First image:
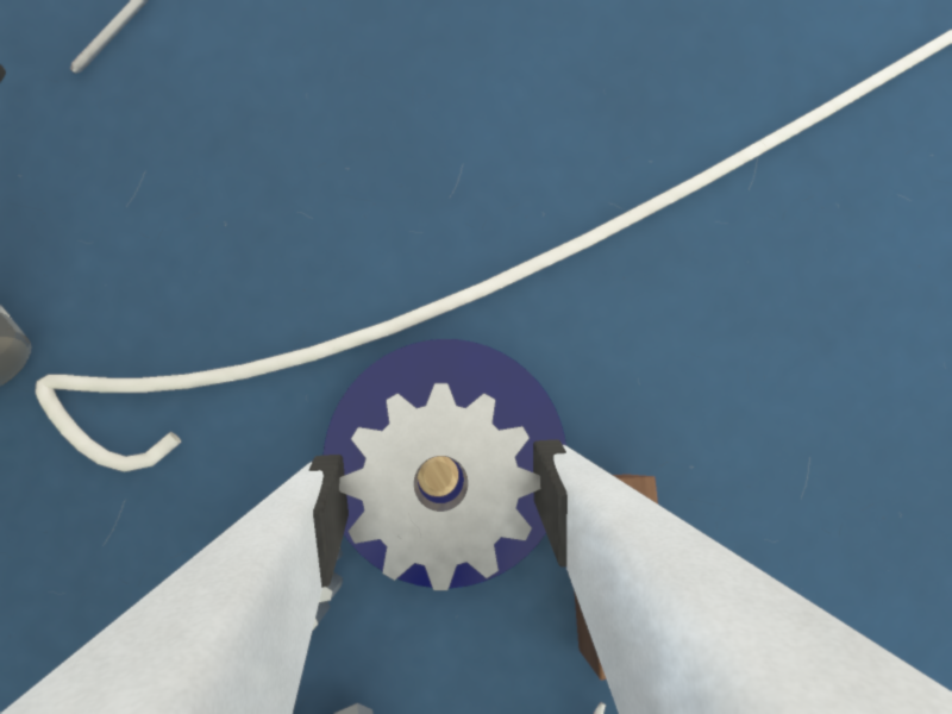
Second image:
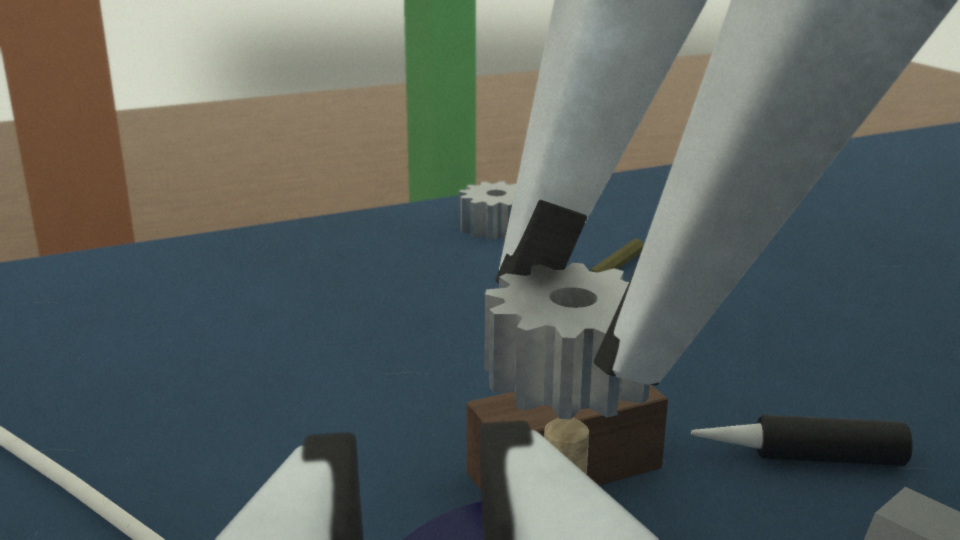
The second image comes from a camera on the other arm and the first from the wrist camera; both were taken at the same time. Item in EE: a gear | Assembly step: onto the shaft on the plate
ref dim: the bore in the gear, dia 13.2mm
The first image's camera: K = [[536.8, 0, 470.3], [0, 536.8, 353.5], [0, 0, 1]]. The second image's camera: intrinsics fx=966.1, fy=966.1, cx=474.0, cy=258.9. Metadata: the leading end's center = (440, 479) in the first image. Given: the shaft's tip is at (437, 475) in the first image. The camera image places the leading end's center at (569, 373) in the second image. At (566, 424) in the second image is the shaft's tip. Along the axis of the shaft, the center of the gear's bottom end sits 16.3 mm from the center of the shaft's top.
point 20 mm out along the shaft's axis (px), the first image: (437, 477)
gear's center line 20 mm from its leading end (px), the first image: (440, 482)
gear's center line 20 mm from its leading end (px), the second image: (572, 309)
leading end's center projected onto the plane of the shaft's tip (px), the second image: (567, 422)
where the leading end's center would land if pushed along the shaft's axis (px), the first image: (440, 477)
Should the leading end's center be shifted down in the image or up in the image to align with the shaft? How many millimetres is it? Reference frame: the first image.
up, 1 mm
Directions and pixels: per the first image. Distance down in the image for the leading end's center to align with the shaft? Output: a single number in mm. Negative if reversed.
-1
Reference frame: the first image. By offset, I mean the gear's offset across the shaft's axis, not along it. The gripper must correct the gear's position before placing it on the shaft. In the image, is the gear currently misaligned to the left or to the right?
To the right
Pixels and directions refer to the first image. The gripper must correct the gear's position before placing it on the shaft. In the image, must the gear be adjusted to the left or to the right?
To the left
